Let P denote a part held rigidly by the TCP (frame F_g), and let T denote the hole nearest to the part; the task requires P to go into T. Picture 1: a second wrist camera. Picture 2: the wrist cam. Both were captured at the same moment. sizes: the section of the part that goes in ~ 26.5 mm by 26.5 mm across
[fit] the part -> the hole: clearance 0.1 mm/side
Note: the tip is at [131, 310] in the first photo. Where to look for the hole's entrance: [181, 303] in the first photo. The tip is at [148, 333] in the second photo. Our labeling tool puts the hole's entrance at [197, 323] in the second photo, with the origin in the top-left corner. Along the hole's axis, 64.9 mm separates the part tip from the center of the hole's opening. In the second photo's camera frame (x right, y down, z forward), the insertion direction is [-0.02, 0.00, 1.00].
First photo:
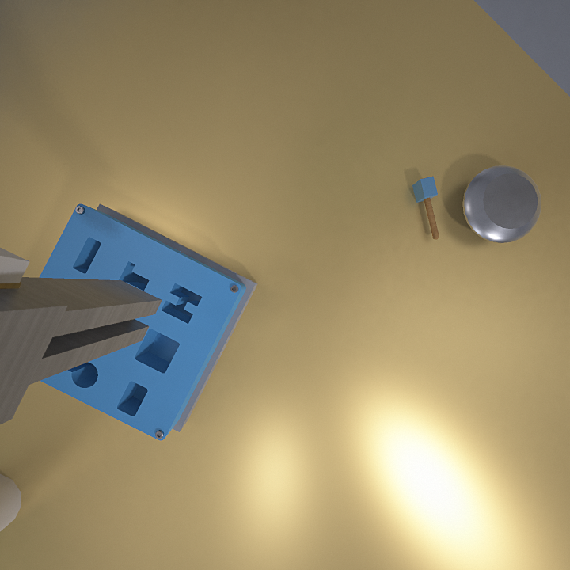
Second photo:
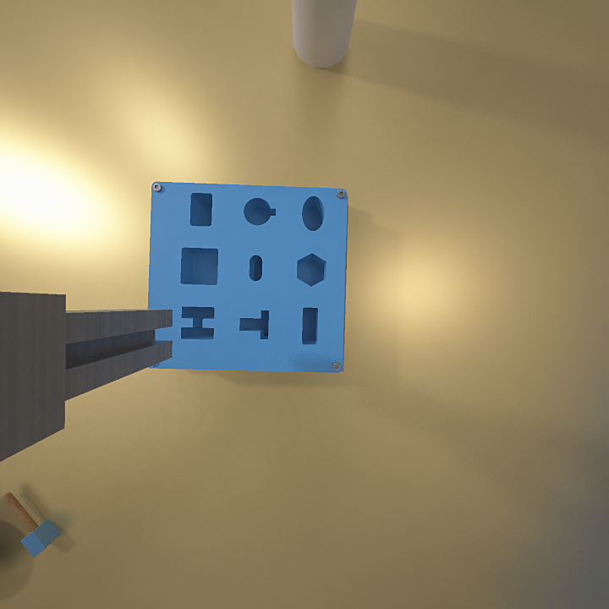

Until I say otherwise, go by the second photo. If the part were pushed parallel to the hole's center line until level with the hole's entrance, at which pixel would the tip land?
[198, 324]

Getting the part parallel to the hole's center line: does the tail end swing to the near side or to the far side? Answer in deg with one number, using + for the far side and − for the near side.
0

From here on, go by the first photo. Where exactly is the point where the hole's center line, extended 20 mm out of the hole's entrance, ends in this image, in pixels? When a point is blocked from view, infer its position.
[170, 305]

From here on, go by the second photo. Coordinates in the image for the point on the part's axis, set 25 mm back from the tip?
[112, 339]

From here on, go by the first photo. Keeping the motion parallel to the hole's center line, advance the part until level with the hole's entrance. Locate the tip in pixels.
[181, 302]

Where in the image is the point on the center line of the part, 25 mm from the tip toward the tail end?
[96, 316]

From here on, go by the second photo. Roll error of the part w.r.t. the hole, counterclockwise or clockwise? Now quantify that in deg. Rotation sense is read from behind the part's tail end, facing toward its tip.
1° counterclockwise

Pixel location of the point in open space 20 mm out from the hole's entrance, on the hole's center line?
[186, 325]

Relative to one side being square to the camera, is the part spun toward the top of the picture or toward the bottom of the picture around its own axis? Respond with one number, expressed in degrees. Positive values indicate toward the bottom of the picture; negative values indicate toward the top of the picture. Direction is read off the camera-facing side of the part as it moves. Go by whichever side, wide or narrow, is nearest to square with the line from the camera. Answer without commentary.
11
